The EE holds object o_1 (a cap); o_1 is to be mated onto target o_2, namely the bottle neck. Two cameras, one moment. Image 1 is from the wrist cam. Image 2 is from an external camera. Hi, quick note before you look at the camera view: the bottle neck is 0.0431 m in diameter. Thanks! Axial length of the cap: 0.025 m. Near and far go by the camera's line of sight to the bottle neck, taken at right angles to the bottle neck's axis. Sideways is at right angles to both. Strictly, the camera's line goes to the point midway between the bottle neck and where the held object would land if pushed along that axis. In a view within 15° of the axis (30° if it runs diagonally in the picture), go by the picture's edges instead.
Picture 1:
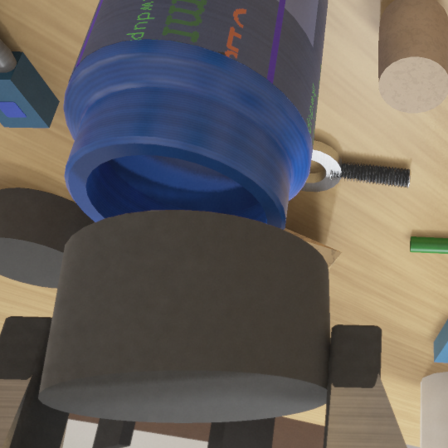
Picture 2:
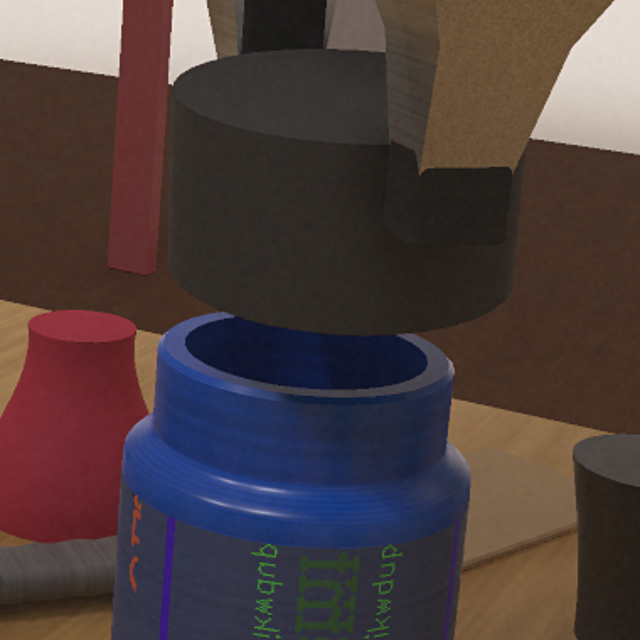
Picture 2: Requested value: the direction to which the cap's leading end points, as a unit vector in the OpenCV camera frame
[-0.03, 0.94, 0.34]
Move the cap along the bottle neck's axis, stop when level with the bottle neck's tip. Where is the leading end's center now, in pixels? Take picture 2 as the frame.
(330, 366)
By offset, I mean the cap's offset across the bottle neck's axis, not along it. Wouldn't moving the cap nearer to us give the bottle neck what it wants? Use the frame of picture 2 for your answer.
No
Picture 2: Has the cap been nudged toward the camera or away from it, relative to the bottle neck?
Toward it
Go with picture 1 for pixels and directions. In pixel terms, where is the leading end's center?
(205, 272)
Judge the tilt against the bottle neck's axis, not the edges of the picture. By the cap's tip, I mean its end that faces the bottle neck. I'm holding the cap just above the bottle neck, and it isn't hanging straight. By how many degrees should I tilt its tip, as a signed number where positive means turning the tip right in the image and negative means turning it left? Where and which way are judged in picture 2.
-2°
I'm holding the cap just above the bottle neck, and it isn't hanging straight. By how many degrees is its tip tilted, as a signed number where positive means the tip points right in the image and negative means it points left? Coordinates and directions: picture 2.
2°
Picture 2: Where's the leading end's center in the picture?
(339, 269)
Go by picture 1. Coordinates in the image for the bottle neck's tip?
(180, 211)
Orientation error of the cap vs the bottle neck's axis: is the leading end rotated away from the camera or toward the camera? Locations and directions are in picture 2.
away
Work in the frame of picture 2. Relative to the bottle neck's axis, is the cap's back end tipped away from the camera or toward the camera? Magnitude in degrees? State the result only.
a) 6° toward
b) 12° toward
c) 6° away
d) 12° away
a
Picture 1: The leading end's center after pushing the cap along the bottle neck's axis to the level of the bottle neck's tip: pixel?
(217, 211)
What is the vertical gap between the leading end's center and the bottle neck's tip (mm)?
14.3 mm
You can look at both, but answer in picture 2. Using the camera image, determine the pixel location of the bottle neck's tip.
(306, 349)
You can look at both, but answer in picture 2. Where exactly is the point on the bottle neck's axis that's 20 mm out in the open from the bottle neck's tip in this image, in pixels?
(317, 216)
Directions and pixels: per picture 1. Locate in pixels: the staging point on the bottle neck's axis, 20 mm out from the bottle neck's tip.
(161, 298)
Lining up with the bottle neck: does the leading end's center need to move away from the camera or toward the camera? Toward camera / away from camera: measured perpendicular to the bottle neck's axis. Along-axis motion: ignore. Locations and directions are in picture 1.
away
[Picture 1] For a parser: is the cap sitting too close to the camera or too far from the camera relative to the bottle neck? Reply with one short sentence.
It is too close to the camera.
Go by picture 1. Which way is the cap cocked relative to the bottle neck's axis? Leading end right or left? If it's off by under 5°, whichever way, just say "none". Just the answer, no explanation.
left
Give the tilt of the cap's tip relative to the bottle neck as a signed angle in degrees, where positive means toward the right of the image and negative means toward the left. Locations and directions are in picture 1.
-6°
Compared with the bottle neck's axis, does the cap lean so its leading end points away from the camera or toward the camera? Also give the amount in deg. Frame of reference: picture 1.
toward, 2°
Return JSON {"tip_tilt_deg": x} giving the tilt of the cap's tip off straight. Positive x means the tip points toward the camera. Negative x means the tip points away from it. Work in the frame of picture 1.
{"tip_tilt_deg": 2}
